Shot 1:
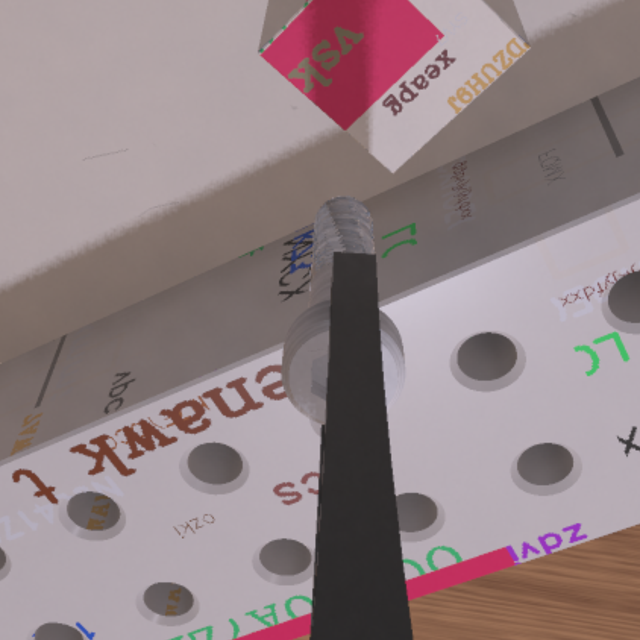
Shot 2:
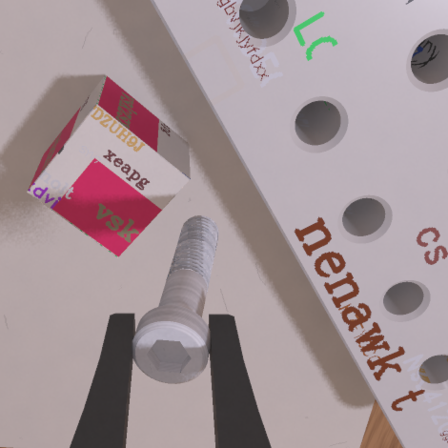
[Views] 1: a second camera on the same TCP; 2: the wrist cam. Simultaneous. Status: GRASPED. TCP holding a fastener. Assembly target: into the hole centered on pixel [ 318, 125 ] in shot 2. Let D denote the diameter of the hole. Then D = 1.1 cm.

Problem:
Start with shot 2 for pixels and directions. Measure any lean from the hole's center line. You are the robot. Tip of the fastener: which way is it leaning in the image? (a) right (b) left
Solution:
a
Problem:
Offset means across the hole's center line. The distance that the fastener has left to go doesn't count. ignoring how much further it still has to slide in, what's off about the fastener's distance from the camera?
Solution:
it's too far
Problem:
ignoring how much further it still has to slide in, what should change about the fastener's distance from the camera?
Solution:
make it closer
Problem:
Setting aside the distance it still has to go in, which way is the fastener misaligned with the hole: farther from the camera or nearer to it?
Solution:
Farther
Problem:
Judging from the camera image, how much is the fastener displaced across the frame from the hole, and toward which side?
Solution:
34 mm toward the left
